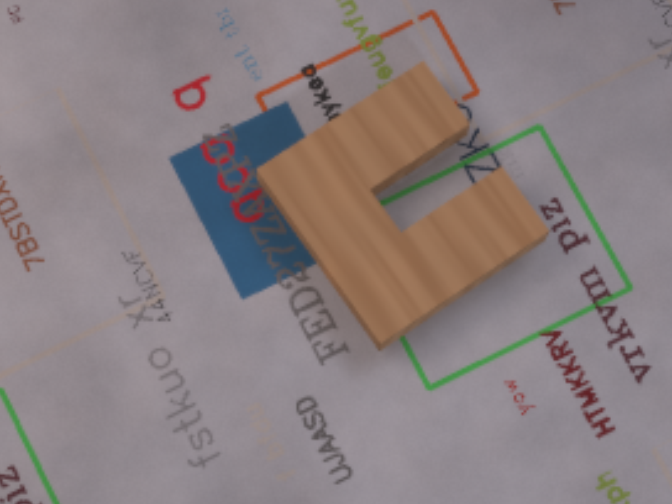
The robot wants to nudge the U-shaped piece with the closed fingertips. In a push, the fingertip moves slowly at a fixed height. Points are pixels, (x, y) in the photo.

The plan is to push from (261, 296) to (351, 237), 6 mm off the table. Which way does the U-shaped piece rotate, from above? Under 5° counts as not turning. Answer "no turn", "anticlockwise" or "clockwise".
no turn
